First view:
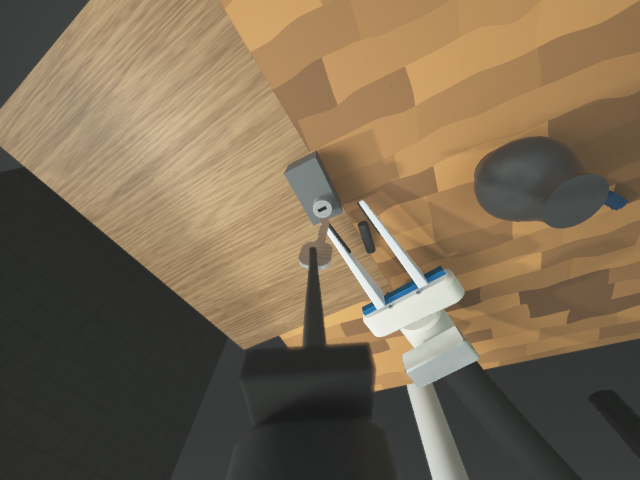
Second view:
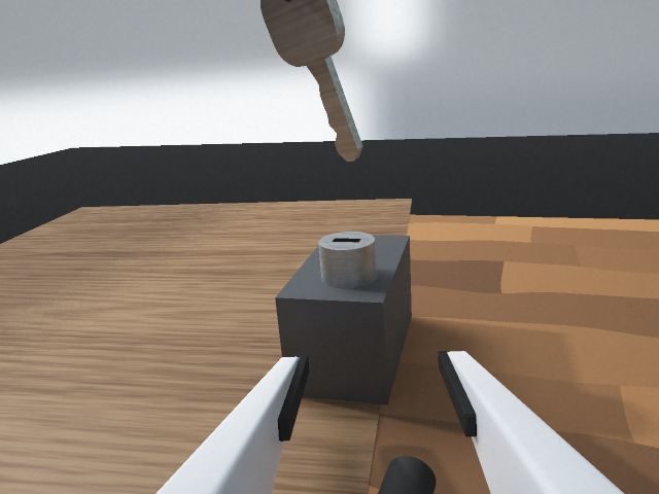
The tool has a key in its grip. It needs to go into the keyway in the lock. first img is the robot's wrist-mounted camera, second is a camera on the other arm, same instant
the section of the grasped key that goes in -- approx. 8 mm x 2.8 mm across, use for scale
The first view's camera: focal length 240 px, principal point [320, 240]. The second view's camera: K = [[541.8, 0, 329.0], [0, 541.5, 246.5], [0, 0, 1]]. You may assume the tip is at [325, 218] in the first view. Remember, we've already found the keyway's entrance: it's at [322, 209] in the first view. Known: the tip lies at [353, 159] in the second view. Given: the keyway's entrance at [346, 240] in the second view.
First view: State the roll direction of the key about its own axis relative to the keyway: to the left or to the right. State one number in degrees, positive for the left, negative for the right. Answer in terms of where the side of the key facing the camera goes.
-24
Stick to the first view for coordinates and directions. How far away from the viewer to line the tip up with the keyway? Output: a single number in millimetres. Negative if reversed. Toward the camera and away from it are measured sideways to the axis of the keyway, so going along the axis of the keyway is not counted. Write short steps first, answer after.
The first view: tip at [325, 218], keyway at [322, 209]
The second view: tip at [353, 159], keyway at [346, 240]
Let g be the gap along the axis, d the offset away from the first view's camera, and s the offset to the right in the first view
s ≈ 2.9 mm
In the first view it looks 7.8 mm out along the axis: 0.39 g + 0.92 d - 0.02 s = 7.8
In the second view it looks 23.4 mm out along the axis: 0.95 g - 0.24 d - 0.21 s = 23.4
Solving: g = 24.8 mm, d = -2.0 mm
Final answer: 2.0
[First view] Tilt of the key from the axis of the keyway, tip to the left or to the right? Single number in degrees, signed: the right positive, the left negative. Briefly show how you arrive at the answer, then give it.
Tip at [325, 218]
30 mm back along its center line: [318, 244]
If it were straight, that would be at [325, 237]
The difference has a component of 6.8 px to the left
At about 1.38 px/mm, that's 6.8 / 1.38 = 4.9 mm
Its tail end leans asin(4.9 / 30) = 9° that way, so its tip points to the right
Final answer: 9
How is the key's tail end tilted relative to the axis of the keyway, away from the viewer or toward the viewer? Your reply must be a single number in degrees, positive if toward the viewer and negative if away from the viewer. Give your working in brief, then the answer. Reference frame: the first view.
If it were straight, the key would be seen about 26° from end-on
It's seen about 40° from end-on
Its tail end leans 40 - 26 = 14° away from the viewer, so its tip points toward the viewer
Final answer: -14
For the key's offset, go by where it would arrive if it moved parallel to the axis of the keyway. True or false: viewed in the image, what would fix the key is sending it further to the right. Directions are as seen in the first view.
False
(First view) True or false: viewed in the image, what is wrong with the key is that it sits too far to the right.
True
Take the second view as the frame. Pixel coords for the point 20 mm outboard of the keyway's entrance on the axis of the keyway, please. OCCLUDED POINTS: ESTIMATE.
[342, 176]
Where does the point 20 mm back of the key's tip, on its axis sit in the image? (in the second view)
[329, 93]
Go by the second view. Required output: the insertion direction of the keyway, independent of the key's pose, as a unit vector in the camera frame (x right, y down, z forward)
[0.07, 0.94, 0.33]
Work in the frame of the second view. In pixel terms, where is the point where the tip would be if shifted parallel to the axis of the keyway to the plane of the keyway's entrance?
[358, 239]
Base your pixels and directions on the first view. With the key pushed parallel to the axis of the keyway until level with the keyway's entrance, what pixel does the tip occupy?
[325, 207]
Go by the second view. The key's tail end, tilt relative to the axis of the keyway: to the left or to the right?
left
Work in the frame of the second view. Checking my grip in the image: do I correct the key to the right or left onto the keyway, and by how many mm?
Left, 3.5 mm
